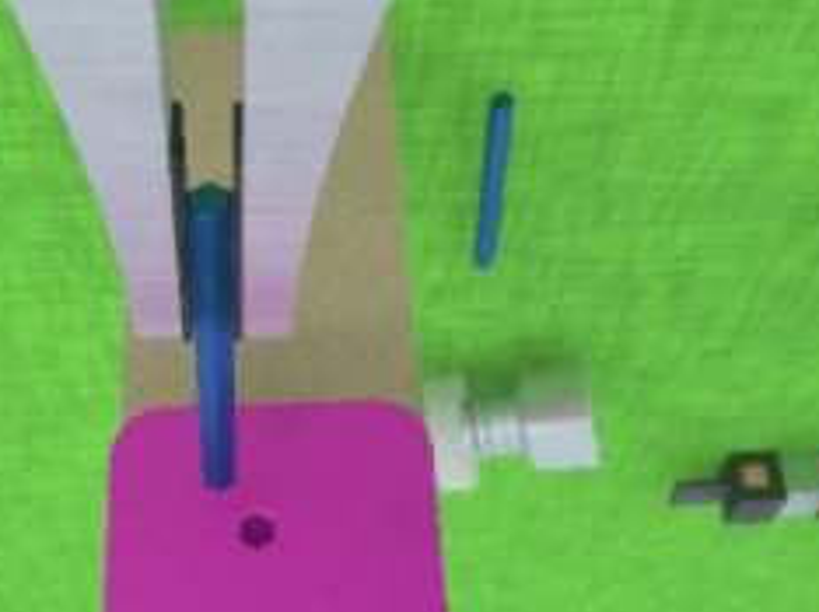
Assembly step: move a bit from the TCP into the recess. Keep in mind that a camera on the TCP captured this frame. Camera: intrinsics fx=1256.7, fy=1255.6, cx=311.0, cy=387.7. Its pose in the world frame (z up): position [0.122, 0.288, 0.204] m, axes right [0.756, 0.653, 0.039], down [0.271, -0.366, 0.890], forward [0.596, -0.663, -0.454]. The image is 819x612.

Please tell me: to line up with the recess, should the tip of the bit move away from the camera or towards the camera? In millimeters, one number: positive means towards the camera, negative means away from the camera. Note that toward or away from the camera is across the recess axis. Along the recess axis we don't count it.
7.9

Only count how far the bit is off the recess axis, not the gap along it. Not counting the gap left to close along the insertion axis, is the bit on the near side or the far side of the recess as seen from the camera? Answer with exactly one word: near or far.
far

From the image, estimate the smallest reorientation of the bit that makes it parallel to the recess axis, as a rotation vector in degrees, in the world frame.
[3, 2, 3]

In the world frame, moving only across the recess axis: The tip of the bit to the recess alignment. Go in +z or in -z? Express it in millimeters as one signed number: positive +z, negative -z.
7.3

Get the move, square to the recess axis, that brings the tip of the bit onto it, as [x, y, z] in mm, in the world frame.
[4.6, 3.9, 7.3]

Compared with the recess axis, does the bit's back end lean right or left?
Right

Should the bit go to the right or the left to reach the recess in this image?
The right

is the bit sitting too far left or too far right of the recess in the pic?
too far left

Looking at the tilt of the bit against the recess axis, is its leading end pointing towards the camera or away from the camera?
Towards

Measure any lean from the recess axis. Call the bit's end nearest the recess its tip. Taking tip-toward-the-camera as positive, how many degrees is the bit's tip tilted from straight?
3 degrees
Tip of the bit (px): (218, 476)
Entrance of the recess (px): (256, 528)
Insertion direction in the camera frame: [0.00, 0.45, 0.89]
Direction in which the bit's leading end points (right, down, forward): [-0.05, 0.51, 0.86]
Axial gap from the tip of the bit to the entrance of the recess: 6.3 mm
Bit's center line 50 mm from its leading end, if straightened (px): (194, 331)
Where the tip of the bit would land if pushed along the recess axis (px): (221, 490)
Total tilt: 5°
